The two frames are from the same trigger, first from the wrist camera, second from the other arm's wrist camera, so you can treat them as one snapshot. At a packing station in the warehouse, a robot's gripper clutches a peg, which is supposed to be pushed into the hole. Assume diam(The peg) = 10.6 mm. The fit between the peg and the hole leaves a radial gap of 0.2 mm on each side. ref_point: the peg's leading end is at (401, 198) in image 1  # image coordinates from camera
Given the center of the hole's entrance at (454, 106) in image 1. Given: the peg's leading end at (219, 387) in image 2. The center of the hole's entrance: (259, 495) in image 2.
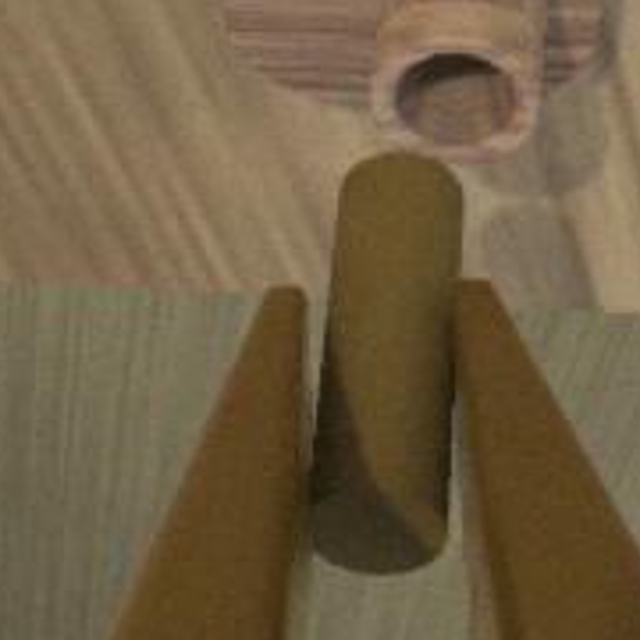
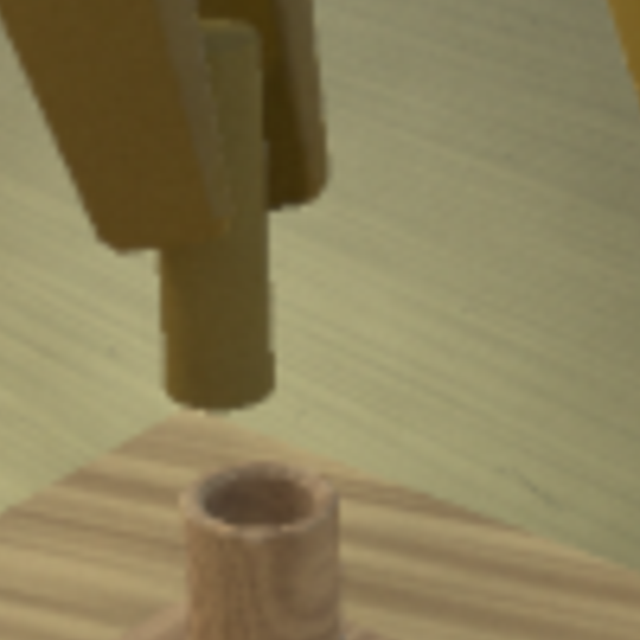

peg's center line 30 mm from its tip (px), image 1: (380, 476)
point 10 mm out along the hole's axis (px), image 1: (447, 186)
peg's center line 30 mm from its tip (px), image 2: (204, 90)
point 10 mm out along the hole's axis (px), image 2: (254, 402)
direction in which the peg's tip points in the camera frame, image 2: [0.07, 0.97, 0.22]
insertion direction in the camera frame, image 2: [0.08, 0.97, 0.25]
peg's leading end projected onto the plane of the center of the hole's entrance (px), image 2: (226, 507)
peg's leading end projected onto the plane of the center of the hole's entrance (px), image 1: (412, 95)

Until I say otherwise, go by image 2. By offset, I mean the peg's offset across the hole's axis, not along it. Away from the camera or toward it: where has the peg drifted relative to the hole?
Toward it

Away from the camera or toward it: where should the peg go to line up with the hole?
Away from it

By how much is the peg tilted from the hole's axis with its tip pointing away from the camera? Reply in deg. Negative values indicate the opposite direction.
-1

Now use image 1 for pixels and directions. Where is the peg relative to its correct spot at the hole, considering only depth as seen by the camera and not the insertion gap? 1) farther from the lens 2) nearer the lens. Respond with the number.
2

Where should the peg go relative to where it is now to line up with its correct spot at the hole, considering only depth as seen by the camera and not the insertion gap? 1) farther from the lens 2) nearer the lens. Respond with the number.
1
